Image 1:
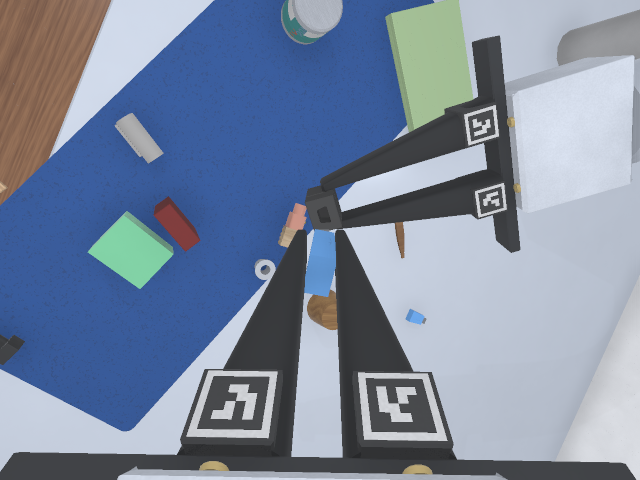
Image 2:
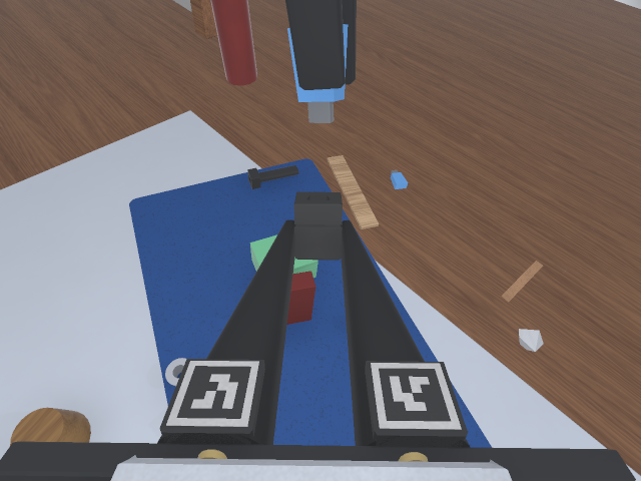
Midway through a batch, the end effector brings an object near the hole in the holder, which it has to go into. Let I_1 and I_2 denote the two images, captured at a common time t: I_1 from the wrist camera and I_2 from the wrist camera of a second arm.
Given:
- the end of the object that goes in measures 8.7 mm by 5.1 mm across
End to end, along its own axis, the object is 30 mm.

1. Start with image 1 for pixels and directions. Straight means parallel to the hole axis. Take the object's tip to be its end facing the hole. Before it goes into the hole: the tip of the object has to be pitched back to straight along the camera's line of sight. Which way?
Away from the lens
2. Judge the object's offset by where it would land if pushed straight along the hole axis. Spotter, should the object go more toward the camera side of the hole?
No
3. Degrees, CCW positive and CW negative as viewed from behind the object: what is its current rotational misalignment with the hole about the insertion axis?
-27°
